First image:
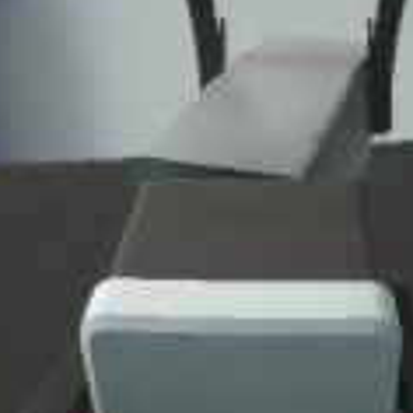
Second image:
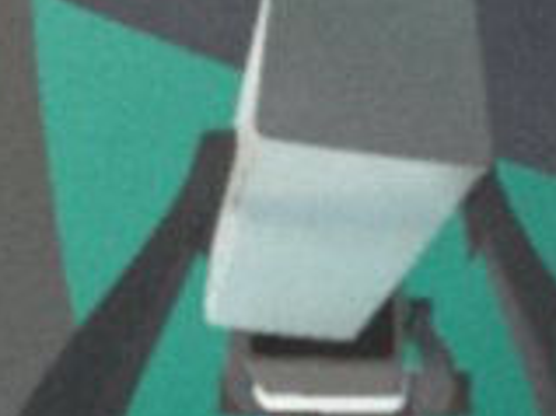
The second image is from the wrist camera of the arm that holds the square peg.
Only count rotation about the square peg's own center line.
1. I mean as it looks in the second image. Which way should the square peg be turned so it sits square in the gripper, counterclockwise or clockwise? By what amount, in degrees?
0 deg
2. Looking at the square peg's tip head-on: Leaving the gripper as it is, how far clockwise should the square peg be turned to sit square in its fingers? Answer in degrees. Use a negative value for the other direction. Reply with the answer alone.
0
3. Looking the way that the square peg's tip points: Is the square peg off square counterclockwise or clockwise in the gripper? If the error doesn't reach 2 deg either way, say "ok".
ok
